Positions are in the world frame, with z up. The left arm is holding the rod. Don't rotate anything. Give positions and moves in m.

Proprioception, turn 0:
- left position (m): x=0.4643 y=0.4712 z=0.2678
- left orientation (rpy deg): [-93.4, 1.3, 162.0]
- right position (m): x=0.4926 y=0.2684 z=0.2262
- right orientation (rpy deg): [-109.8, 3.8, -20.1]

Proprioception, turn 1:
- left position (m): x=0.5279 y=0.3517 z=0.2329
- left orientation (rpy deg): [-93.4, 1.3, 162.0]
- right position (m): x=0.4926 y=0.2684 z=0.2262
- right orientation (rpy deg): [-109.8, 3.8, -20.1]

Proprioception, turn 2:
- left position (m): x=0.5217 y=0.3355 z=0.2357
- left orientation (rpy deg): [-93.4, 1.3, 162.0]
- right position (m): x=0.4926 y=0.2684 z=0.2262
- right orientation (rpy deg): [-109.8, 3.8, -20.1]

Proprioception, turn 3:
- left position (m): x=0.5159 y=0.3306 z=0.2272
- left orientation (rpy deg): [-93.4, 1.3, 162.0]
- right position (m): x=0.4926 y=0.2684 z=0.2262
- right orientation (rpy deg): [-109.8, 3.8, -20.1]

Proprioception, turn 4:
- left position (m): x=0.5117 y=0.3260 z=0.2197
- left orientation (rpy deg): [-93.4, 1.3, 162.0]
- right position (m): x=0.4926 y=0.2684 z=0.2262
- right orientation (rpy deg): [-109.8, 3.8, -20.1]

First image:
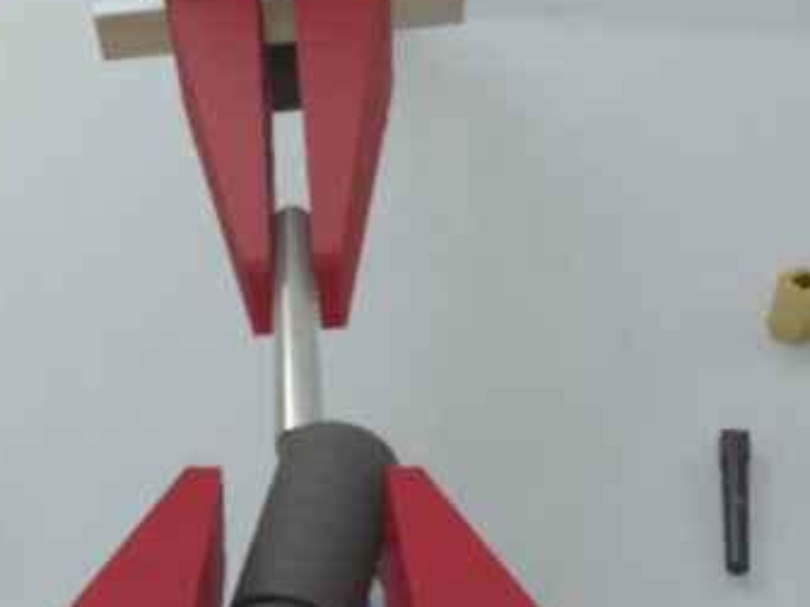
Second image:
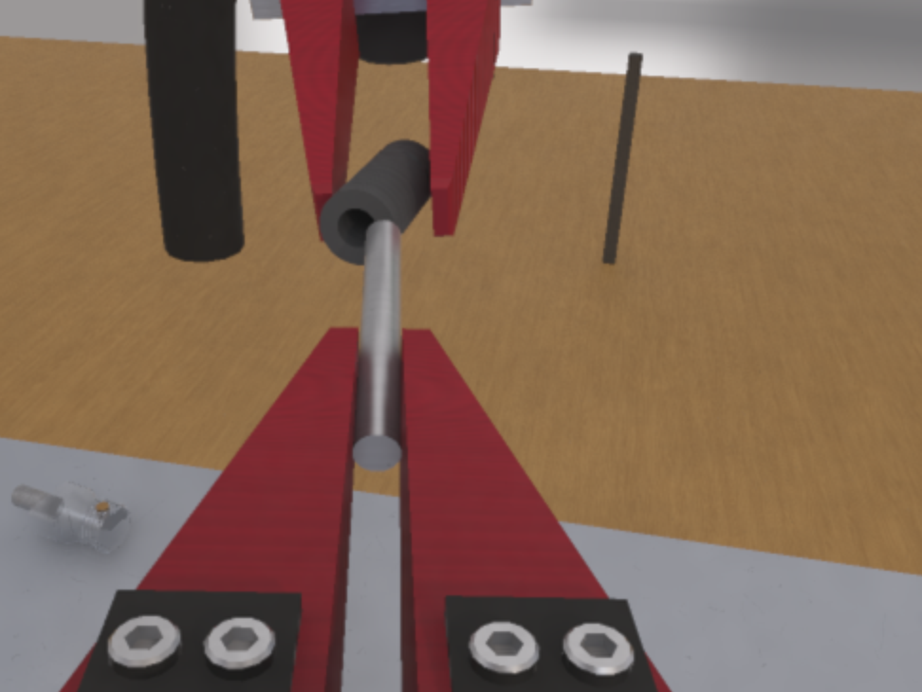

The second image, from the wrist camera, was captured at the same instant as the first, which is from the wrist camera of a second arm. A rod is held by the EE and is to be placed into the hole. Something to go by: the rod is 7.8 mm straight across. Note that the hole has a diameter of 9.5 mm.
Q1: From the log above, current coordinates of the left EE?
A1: x=0.5117 y=0.3260 z=0.2197
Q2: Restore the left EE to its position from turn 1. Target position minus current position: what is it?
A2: x=0.0162 y=0.0257 z=0.0132
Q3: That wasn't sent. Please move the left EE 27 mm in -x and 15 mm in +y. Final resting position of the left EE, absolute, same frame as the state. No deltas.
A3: x=0.4847 y=0.3410 z=0.2197
